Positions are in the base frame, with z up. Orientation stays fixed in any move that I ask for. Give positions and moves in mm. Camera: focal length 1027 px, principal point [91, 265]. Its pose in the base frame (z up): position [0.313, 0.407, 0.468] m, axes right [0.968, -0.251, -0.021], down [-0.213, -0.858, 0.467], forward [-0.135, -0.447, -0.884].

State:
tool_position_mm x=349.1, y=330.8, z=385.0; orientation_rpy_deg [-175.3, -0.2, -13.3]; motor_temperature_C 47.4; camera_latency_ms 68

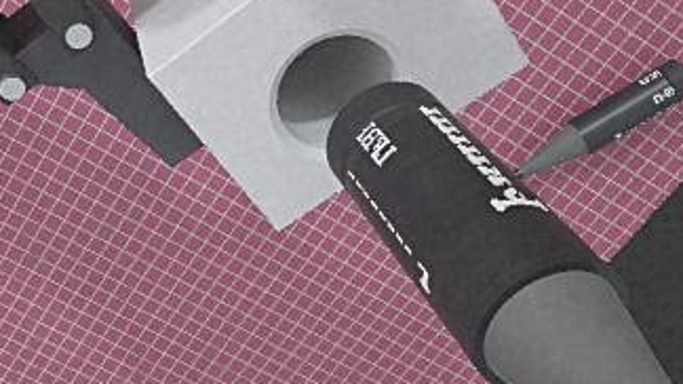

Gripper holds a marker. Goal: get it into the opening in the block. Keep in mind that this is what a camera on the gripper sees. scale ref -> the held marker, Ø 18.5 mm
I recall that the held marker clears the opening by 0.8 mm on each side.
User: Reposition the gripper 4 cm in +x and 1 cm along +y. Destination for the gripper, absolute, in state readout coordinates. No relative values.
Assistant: x=389.1, y=340.8, z=385.0
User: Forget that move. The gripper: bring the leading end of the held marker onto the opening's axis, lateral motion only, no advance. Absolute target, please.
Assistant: x=346.0, y=332.3, z=385.3
